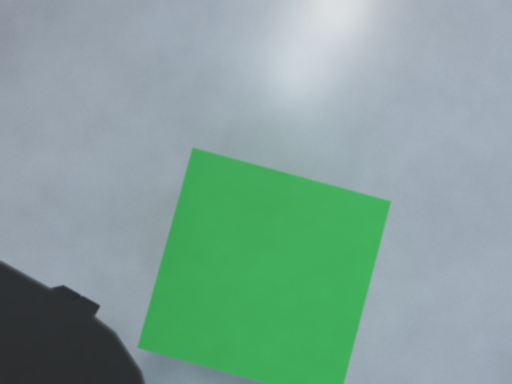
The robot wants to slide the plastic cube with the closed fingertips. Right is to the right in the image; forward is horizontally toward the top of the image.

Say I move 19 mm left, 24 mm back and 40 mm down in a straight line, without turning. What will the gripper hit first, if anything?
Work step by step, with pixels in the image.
Path of the gripper's tip: (73, 310) to (62, 350)
Height above the table: 59 mm to 19 mm
Nothing is in the way.
Answer: Nothing
